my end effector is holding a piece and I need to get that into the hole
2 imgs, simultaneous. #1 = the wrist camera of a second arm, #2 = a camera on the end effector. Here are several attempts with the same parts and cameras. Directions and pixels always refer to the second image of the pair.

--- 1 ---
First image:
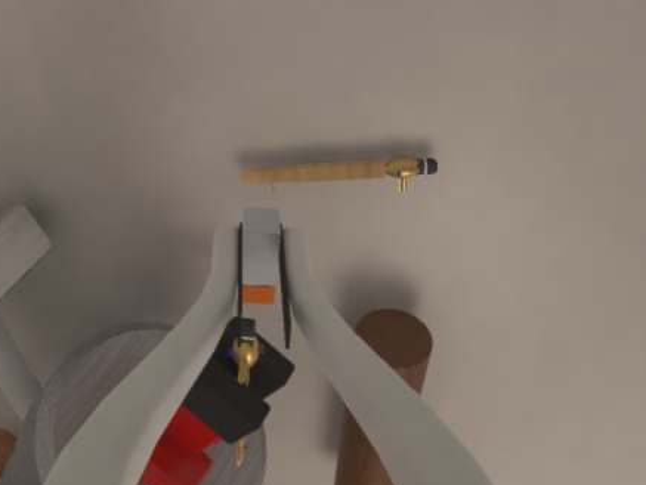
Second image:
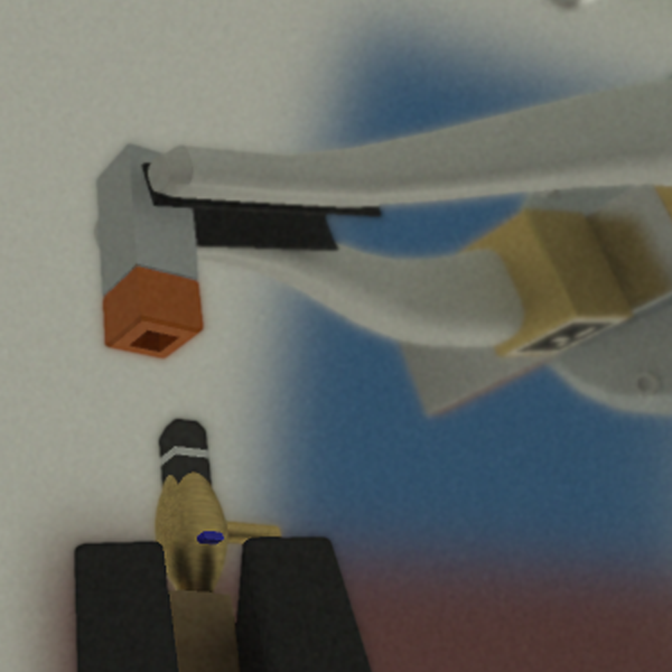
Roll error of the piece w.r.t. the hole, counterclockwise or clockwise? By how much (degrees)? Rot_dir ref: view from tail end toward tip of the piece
7 degrees counterclockwise

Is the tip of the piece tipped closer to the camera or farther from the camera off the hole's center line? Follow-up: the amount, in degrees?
0 degrees

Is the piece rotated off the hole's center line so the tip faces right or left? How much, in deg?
0 degrees

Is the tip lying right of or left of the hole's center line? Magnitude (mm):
2.1 mm right

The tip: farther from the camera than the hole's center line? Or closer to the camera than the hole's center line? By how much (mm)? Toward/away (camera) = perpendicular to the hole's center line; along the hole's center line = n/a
0.7 mm closer

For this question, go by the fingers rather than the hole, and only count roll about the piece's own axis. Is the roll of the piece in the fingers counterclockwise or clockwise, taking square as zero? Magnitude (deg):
22 degrees clockwise

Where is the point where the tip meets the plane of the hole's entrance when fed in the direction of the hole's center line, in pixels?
[173, 337]

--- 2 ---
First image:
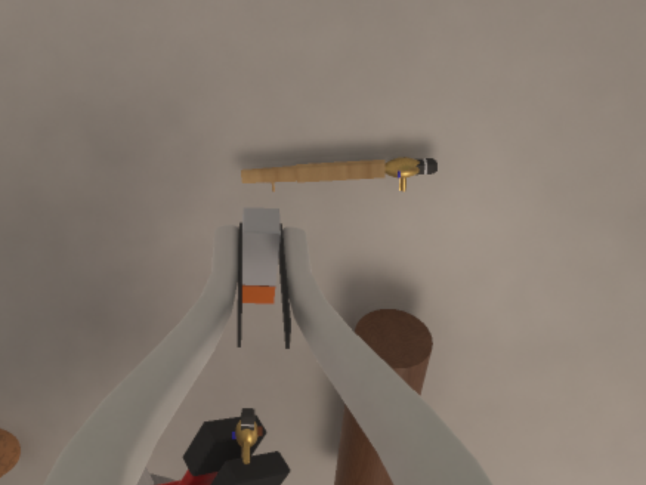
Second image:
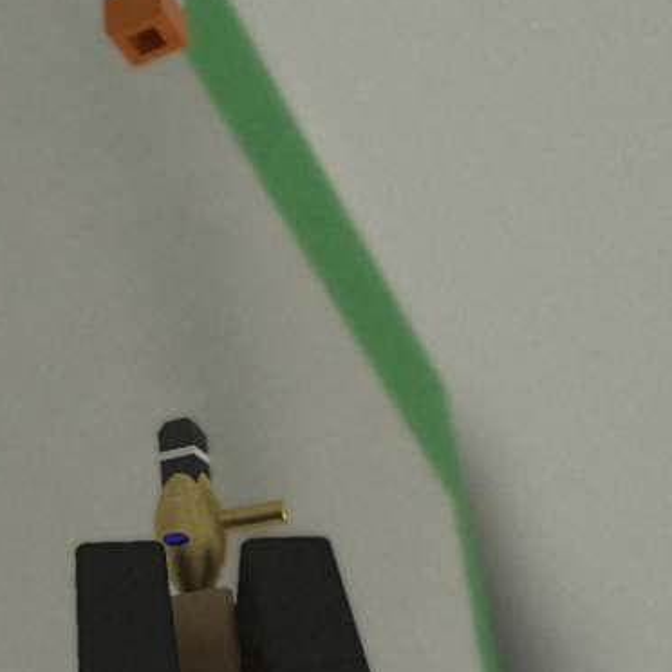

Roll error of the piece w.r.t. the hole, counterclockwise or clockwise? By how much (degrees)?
0 degrees

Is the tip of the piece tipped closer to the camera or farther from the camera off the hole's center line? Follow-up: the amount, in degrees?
0 degrees

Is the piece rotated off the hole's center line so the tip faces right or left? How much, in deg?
0 degrees

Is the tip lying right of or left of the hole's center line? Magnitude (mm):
0.0 mm

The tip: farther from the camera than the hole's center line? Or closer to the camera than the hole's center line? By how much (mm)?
0.1 mm farther

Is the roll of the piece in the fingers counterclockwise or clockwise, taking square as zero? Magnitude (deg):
29 degrees counterclockwise

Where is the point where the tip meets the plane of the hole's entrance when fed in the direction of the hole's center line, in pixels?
[146, 42]

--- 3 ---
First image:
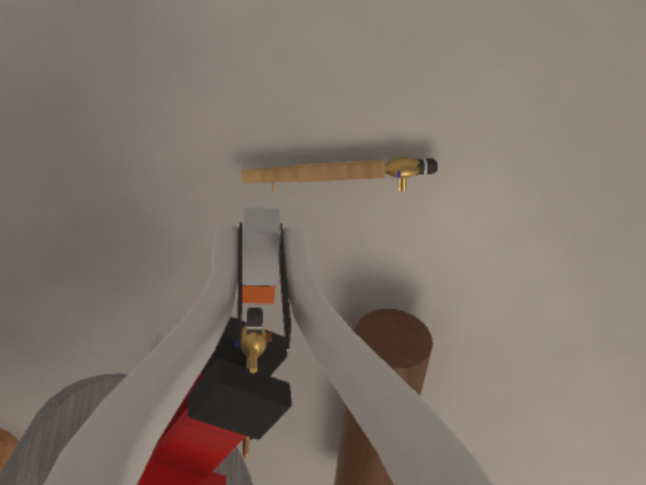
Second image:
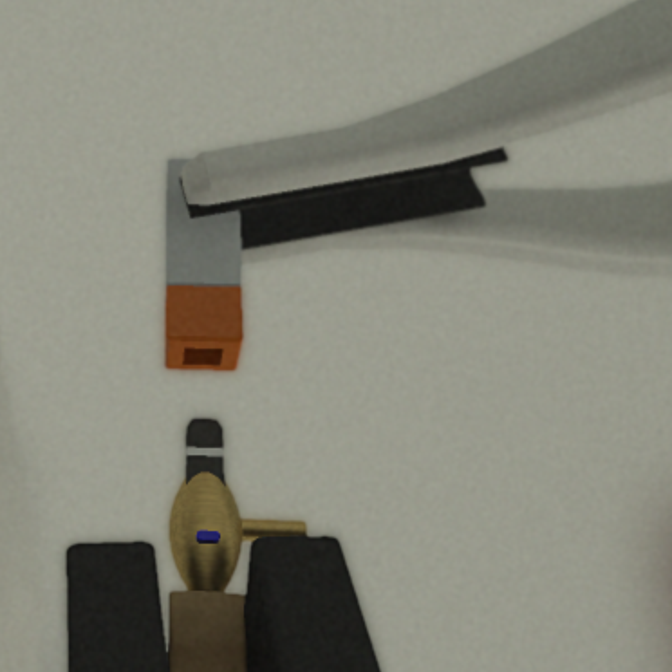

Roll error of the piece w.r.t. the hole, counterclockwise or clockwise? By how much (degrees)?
0 degrees

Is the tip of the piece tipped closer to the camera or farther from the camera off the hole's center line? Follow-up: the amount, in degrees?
0 degrees

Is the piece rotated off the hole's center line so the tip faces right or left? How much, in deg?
0 degrees

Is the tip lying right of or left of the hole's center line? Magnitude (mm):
0.0 mm

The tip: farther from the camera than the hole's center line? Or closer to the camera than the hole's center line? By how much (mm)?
0.0 mm

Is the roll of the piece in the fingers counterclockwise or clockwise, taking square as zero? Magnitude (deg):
2 degrees counterclockwise

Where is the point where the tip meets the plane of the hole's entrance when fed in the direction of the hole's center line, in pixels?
[202, 357]
